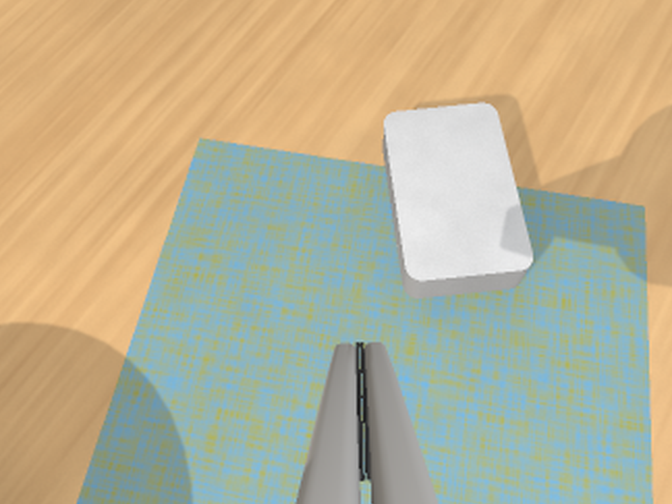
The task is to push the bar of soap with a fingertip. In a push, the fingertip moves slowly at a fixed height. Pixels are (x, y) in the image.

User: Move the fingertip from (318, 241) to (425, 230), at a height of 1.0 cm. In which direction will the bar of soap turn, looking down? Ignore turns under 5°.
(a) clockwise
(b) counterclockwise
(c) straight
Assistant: b
